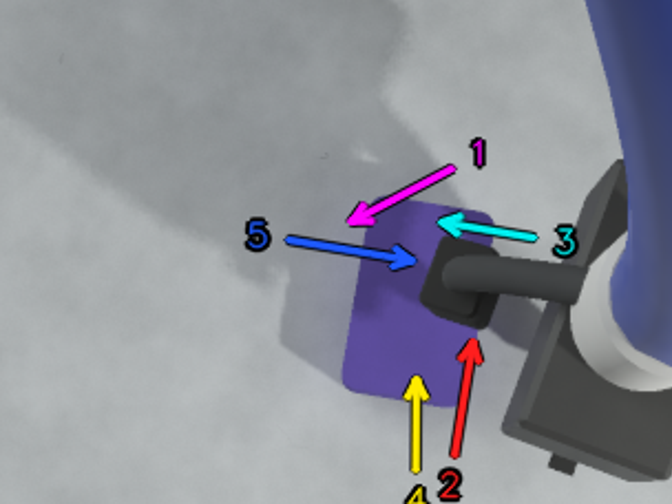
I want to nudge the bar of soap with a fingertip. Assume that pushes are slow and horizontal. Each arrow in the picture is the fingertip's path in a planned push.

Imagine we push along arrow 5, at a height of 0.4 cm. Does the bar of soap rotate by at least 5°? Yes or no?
Yes
